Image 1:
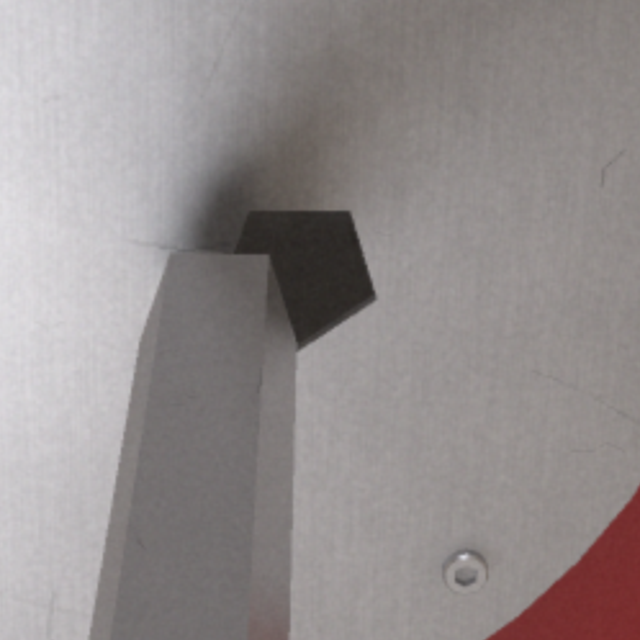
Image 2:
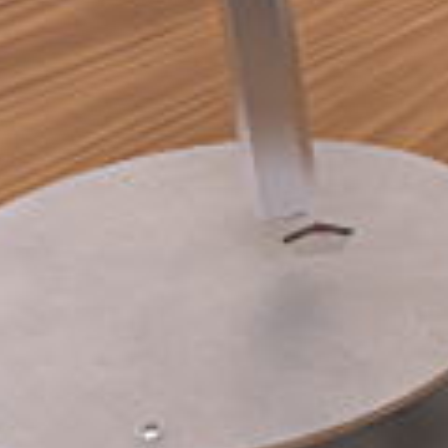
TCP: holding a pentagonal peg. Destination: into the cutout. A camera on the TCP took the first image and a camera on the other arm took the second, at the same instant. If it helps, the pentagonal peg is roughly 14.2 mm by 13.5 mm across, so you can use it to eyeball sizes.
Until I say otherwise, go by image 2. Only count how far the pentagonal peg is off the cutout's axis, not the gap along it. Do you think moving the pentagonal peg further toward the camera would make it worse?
Yes

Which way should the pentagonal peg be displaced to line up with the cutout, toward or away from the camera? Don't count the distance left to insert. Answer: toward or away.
away

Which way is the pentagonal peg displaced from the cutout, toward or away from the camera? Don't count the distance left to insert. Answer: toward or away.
toward

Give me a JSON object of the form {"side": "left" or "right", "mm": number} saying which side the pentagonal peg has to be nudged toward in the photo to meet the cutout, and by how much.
{"side": "right", "mm": 6.2}

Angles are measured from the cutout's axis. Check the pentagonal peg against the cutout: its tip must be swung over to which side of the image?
Left
